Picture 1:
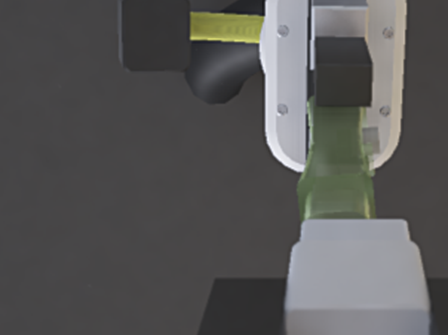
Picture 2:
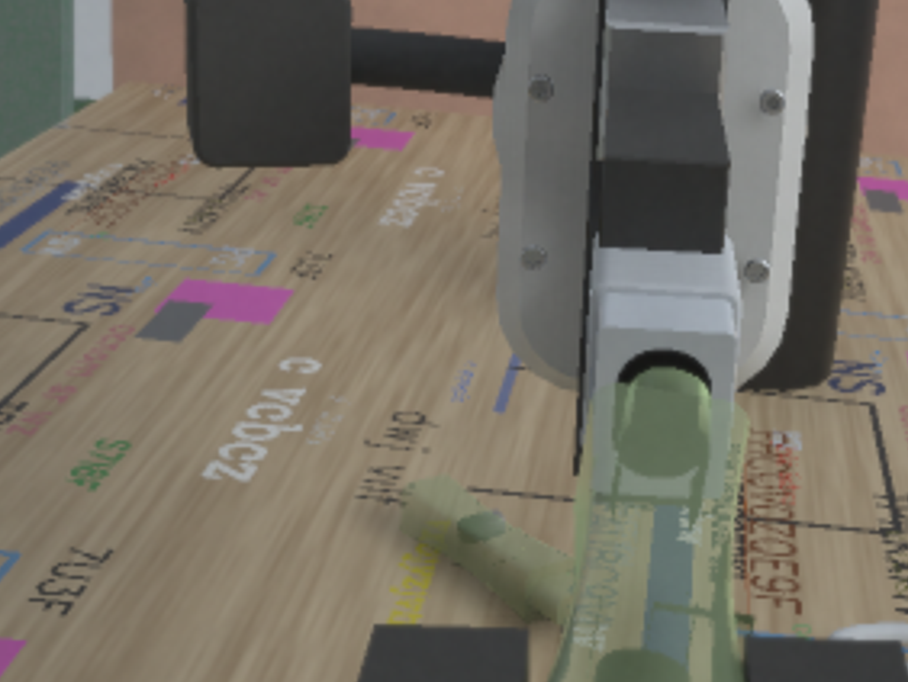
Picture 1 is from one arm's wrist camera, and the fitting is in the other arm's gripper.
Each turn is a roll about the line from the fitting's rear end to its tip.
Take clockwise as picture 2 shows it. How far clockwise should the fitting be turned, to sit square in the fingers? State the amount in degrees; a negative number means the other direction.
-7
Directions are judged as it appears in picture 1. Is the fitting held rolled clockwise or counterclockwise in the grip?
Counterclockwise
